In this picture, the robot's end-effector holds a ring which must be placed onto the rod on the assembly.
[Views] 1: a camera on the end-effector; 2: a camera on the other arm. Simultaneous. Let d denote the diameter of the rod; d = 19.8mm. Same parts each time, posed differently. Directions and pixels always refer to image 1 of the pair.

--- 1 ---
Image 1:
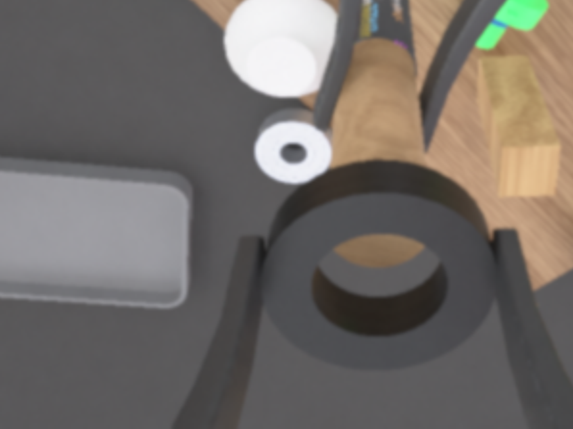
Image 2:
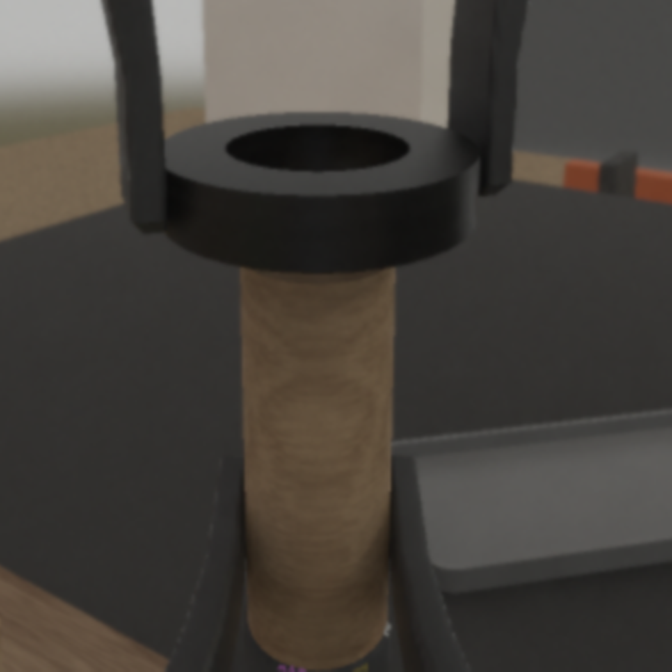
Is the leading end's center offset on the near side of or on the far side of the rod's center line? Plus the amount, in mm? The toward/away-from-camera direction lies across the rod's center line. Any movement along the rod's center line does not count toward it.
0.0 mm

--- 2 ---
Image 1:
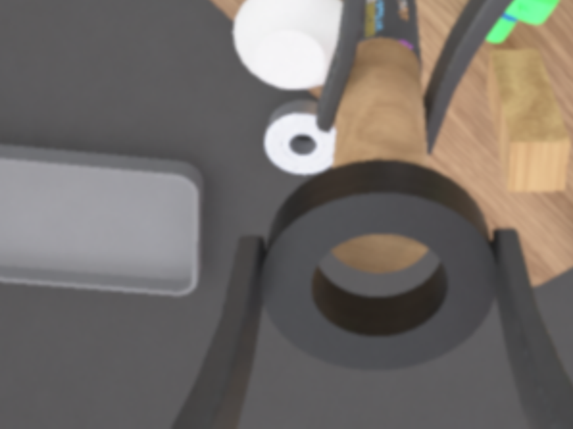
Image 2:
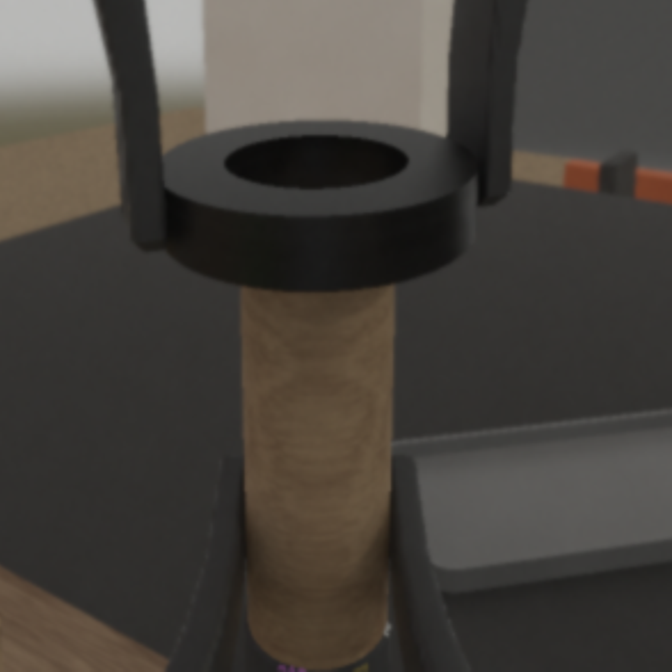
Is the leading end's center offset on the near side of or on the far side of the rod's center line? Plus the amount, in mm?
0.1 mm to the far side
